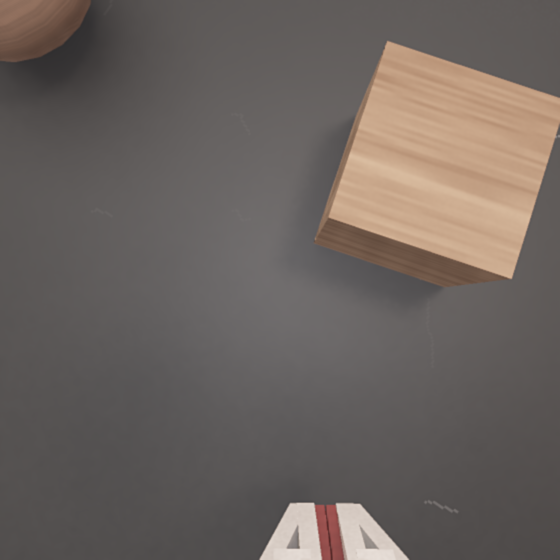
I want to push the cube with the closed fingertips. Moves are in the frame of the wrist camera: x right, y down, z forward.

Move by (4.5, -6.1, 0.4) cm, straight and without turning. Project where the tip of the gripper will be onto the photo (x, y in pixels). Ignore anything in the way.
(542, 211)

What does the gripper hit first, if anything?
The cube

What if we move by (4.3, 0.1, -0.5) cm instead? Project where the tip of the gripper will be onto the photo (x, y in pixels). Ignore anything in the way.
(558, 538)
